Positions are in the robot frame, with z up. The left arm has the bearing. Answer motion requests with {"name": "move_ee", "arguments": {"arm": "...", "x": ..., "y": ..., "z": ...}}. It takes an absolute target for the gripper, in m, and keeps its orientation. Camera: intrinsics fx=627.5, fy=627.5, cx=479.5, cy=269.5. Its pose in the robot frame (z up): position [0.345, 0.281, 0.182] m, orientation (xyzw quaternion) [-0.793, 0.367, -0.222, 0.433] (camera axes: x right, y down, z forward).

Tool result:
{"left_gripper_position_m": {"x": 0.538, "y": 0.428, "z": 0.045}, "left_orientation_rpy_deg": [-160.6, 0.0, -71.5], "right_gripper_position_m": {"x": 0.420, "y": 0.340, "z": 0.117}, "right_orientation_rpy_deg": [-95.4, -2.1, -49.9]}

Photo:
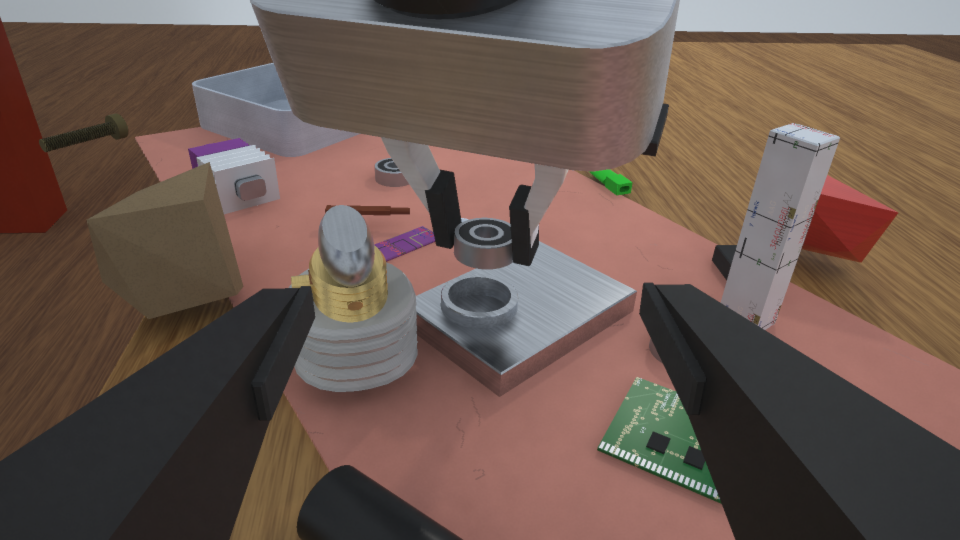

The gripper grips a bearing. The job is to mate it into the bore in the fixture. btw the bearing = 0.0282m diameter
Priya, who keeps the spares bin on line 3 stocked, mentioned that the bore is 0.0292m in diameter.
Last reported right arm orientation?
[-95.4, -2.1, -49.9]
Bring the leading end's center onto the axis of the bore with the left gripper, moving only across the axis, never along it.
{"name": "move_ee", "arguments": {"arm": "left", "x": 0.537, "y": 0.430, "z": 0.045}}
